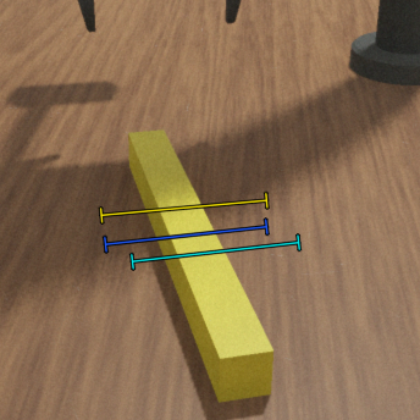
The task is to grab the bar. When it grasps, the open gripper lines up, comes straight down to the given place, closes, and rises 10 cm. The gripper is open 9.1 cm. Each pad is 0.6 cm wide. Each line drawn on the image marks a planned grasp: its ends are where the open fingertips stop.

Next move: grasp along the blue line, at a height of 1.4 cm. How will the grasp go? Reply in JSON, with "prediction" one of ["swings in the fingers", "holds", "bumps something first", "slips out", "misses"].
{"prediction": "holds"}
